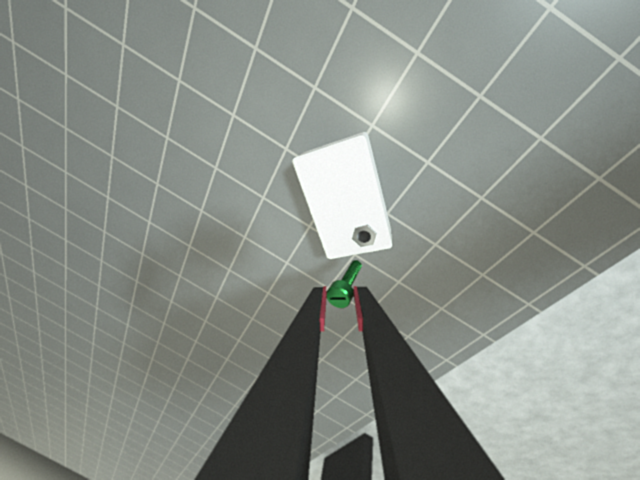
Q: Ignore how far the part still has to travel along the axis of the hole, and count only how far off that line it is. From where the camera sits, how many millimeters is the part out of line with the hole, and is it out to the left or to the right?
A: 1.8 mm, to the left

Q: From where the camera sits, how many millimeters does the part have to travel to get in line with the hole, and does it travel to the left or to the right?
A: 1.8 mm, to the right

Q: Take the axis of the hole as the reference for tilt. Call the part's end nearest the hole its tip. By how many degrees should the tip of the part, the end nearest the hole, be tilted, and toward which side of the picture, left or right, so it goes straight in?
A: 11° to the left

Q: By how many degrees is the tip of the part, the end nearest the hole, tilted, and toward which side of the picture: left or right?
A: 11° to the right

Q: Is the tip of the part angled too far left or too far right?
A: Too far right

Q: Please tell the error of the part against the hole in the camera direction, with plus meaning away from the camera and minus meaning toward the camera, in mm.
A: +20.0 mm

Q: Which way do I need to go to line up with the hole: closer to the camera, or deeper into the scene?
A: Closer to the camera.
